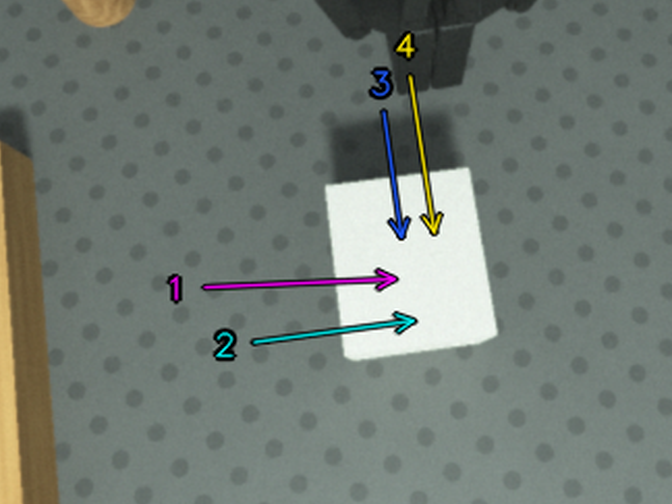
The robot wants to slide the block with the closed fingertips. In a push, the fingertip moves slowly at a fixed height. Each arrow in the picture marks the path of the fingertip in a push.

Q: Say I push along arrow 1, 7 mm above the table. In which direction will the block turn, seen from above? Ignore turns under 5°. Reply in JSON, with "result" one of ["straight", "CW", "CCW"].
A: {"result": "straight"}
